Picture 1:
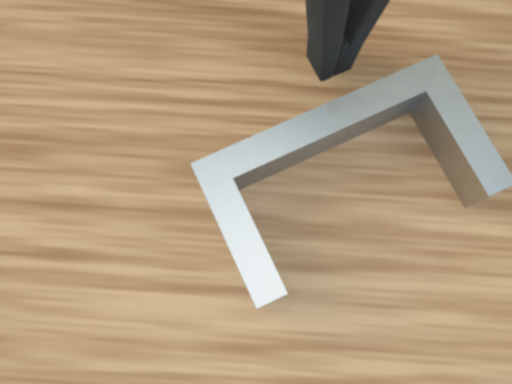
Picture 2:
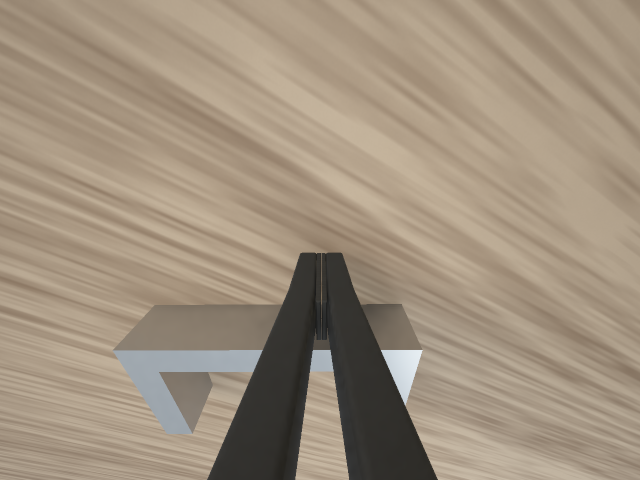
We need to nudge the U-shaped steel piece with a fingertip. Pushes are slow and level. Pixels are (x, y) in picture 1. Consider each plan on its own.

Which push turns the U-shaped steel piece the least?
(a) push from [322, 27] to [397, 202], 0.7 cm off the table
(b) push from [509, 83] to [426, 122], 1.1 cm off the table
(b)

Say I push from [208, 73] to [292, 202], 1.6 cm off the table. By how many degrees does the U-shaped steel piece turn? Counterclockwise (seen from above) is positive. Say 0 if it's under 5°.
26

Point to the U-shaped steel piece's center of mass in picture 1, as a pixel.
[336, 159]
